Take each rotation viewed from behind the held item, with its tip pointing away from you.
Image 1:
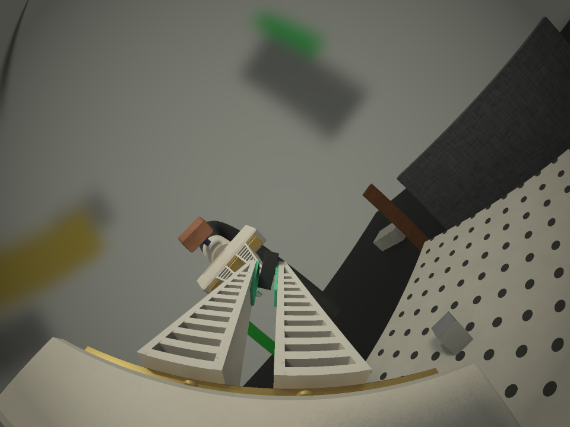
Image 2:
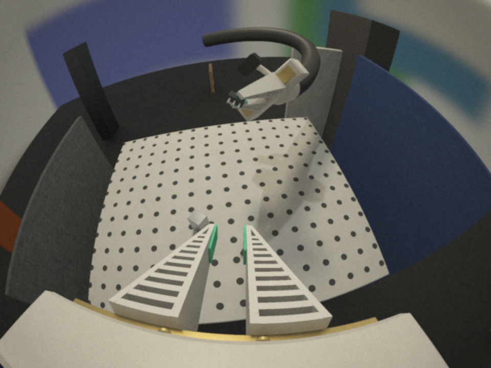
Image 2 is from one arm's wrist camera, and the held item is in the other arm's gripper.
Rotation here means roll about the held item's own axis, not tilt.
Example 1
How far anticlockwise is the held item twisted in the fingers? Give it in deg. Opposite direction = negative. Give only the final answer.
-11

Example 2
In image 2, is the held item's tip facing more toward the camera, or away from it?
Toward
